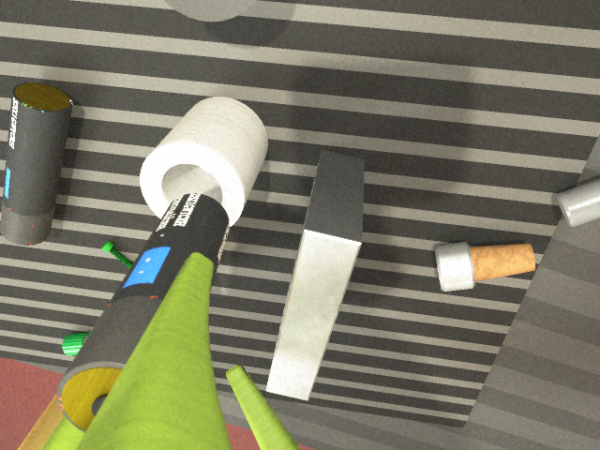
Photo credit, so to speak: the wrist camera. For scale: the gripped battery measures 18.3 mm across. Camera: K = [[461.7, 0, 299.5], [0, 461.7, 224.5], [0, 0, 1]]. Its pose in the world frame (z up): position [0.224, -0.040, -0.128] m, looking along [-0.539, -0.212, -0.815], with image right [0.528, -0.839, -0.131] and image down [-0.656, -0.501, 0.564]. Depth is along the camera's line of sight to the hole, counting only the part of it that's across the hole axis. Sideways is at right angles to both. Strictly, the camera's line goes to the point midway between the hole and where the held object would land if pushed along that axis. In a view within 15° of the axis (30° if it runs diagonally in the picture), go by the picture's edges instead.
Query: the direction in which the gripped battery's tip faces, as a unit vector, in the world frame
[-0.17, 0.03, -0.98]
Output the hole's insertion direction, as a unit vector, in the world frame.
[0.00, 0.00, -1.00]
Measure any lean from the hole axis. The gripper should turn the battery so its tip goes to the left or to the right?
So the tip goes to the right.
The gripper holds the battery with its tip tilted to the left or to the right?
The tip is tilted to the left.
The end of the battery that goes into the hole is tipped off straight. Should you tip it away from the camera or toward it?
toward
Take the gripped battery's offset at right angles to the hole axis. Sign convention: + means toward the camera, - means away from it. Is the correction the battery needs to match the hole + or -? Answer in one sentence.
The correction is +.
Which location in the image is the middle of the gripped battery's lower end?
[197, 222]
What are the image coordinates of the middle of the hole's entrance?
[191, 191]
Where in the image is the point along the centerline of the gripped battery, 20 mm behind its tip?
[181, 258]
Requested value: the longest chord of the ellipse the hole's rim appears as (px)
65
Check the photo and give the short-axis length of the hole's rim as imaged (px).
50
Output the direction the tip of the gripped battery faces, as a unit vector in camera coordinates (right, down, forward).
[0.01, -0.46, 0.89]
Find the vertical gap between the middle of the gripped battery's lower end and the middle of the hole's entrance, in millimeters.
9.8
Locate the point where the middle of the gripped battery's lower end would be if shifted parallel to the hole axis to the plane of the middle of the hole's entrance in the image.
[207, 204]
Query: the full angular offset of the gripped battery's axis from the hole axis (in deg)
10
